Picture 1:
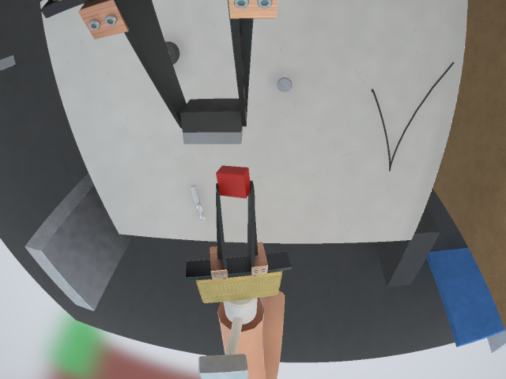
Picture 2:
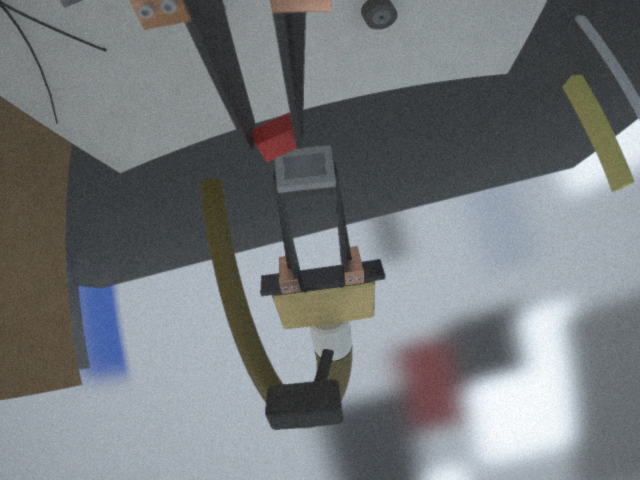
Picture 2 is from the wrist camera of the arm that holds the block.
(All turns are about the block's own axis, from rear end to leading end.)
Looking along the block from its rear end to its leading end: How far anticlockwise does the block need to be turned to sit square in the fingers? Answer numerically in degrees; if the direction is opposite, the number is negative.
-26
